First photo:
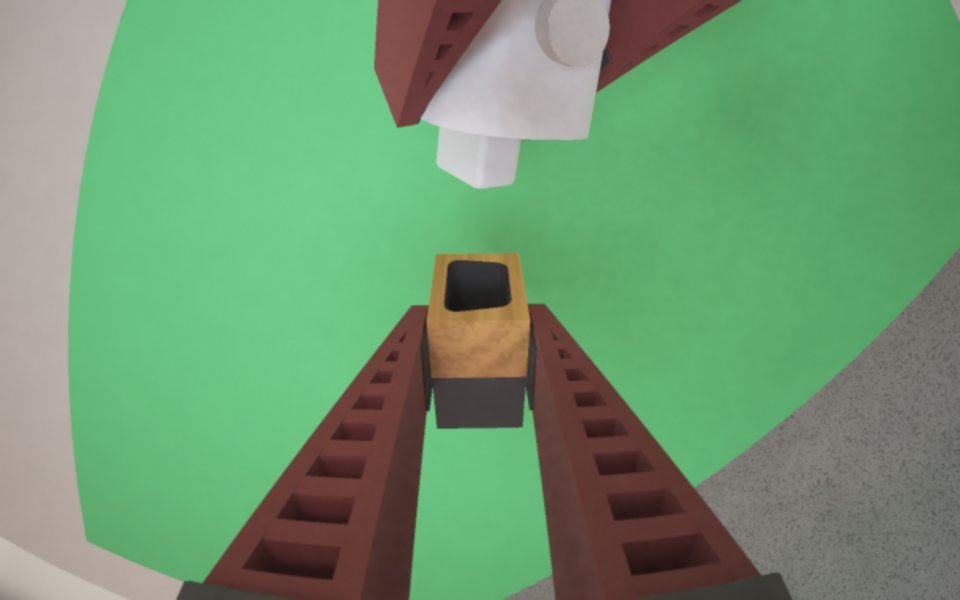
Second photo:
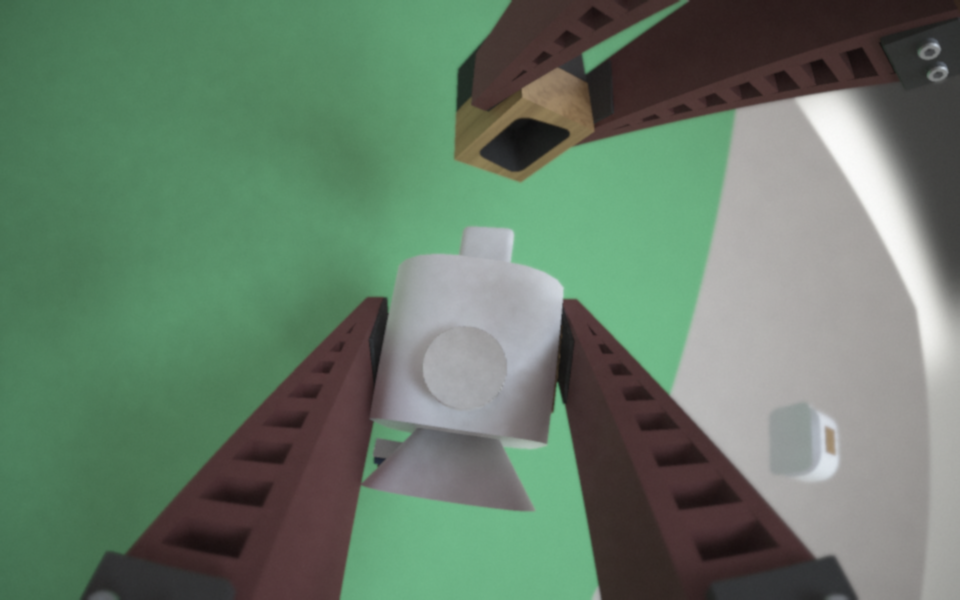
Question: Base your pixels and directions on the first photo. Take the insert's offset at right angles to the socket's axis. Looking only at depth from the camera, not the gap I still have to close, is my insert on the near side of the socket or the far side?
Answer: It's on the far side.
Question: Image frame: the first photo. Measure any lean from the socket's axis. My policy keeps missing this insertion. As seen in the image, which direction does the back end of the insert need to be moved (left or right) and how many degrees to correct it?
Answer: Left, 7 degrees
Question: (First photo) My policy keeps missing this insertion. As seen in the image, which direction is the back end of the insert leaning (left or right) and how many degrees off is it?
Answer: Right, 7 degrees
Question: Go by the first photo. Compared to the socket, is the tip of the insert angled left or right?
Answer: Left.
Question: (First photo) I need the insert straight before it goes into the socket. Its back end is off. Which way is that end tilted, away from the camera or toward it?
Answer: Away from the camera.
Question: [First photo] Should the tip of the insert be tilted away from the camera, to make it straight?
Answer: Yes
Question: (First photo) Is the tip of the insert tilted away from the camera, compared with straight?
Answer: No
